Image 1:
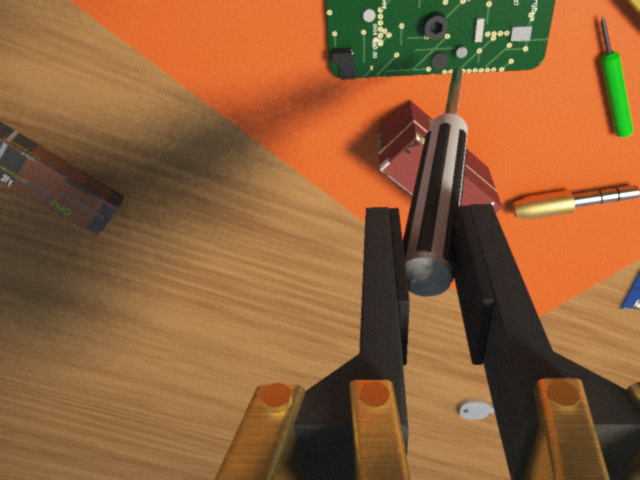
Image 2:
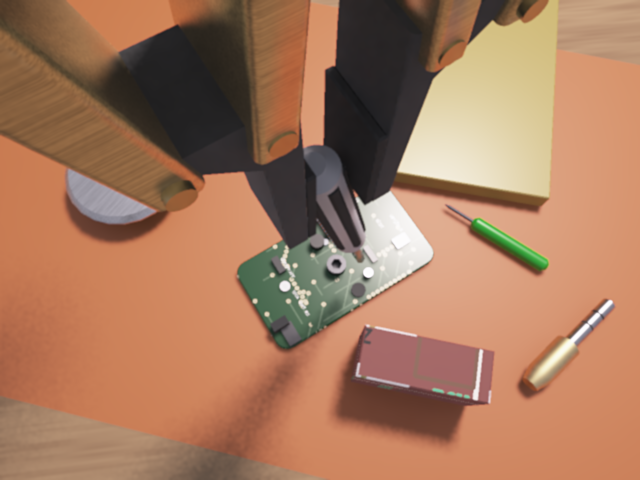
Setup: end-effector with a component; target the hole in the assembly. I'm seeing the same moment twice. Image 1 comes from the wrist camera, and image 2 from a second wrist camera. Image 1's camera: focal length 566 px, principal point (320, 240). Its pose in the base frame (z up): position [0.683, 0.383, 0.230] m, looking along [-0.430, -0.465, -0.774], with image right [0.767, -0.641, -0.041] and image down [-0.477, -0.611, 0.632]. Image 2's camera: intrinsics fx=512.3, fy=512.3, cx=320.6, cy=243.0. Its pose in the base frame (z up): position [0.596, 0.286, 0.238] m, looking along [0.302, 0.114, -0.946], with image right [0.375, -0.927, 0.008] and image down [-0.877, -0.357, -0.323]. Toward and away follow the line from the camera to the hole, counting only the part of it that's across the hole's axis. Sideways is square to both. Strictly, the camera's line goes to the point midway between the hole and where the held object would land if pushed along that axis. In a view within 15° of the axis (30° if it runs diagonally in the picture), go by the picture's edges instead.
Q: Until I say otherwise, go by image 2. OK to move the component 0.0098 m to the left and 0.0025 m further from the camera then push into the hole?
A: No. Swing the component's tail end 8 deg to the right and 9 deg further from the camera, pivoting on its tip. Then make that move, and guide it straight in.
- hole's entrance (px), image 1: (436, 28)
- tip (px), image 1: (457, 72)
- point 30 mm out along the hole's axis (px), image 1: (446, 58)
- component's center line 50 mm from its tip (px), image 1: (446, 142)
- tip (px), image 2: (360, 258)
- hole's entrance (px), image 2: (336, 263)
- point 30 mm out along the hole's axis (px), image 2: (339, 243)
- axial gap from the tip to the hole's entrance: 0.0224 m
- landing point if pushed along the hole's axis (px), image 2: (356, 273)
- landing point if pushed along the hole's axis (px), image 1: (449, 49)
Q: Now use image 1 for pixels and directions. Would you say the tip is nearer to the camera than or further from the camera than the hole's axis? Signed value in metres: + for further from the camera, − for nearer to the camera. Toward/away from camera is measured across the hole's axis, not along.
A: 0.0100
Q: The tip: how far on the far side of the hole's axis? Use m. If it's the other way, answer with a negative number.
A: 0.0100
